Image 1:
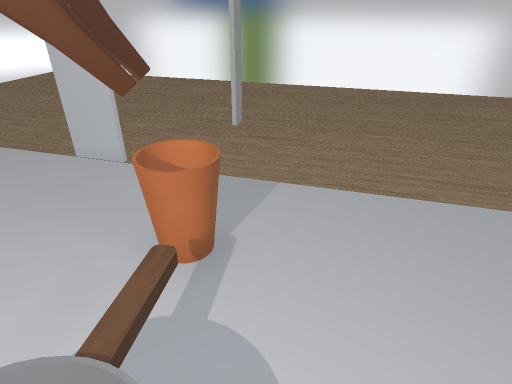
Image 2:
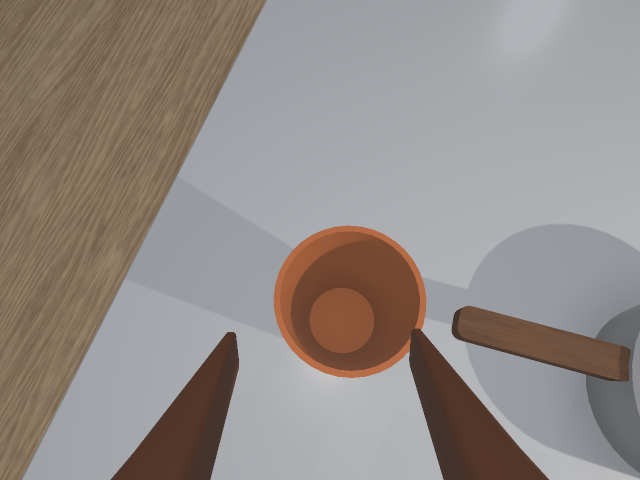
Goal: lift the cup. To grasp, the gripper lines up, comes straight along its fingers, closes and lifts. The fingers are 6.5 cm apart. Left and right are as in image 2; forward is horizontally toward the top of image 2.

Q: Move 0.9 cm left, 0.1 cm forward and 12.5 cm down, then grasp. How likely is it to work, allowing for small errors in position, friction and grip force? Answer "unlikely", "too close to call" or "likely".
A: unlikely
